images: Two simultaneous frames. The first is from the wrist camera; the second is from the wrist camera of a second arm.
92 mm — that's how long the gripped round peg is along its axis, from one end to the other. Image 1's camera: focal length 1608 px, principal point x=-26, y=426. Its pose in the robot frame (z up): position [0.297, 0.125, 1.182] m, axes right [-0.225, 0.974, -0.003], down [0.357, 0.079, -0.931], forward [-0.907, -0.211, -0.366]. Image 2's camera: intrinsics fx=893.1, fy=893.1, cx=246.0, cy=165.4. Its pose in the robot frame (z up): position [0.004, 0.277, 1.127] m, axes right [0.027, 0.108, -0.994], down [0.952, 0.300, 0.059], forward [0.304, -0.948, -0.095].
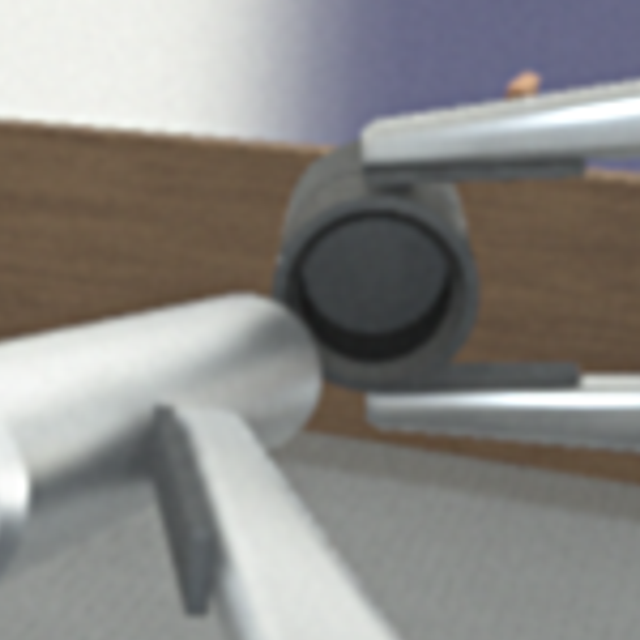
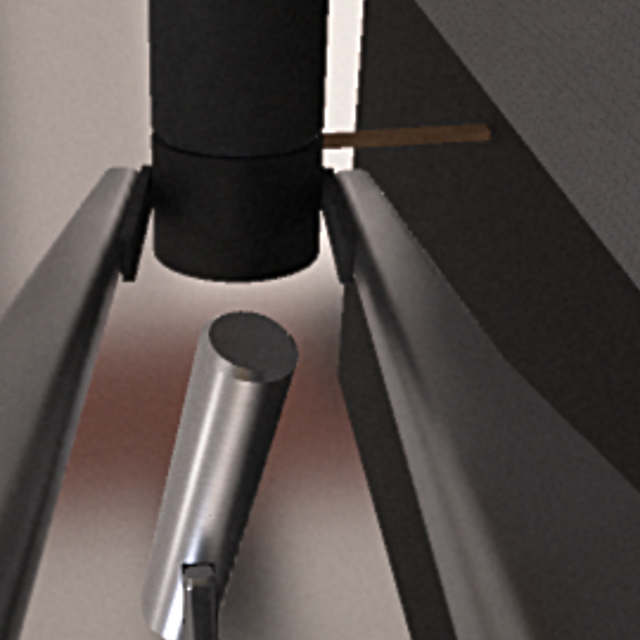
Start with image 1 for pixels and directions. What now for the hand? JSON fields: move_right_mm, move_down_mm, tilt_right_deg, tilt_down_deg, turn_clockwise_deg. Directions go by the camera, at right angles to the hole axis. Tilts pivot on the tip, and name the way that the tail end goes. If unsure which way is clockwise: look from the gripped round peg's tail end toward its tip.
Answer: {"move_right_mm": 16.3, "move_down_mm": -4.6, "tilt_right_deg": 14, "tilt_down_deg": 9, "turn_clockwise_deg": 0}
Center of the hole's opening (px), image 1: x=374, y=296
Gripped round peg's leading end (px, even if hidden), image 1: x=246, y=373
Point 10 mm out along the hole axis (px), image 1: x=374, y=313
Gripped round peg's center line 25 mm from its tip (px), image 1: x=181, y=396
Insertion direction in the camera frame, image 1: [0.22, -0.32, 0.92]
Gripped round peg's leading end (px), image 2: x=250, y=339
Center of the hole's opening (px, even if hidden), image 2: x=236, y=247
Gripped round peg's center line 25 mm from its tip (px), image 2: x=228, y=424
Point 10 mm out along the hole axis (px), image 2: x=236, y=299
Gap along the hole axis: 27.2 mm
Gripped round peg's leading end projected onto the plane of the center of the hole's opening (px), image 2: x=252, y=214
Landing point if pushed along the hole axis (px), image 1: x=258, y=320
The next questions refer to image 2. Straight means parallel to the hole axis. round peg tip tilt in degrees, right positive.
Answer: 11
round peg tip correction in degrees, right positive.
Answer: -11
